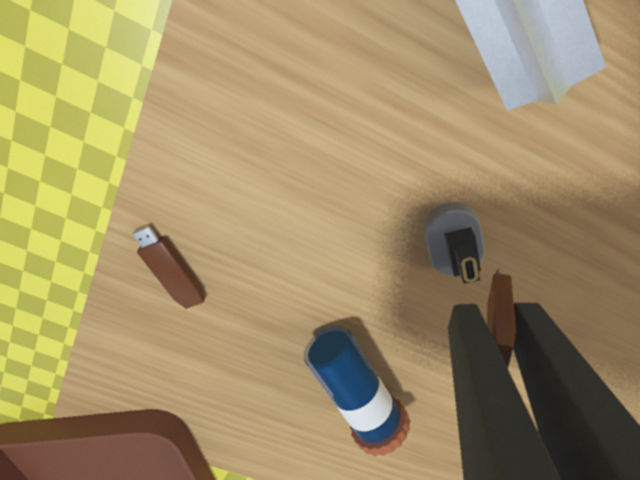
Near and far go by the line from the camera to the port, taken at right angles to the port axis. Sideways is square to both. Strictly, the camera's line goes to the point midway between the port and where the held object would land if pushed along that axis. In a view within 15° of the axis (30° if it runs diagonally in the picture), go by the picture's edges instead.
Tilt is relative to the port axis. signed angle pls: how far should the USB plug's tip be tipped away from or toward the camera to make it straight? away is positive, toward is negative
-11°
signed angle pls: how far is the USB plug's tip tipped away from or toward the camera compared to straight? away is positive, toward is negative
+11°
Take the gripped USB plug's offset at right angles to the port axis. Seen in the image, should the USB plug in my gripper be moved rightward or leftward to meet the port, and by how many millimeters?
Leftward, 7.3 mm
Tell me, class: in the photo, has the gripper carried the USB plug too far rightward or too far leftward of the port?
It has carried it too far rightward.
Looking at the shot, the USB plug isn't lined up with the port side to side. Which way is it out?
Right
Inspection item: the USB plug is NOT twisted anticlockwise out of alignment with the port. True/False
True
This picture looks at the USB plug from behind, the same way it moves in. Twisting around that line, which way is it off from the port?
Clockwise.
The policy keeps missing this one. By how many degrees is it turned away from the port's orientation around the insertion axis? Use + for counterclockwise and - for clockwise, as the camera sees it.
-16°
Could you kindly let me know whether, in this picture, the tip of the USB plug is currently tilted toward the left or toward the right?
The tip is tilted toward the right.
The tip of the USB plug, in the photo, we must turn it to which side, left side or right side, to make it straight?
left
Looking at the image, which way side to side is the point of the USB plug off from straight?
Right
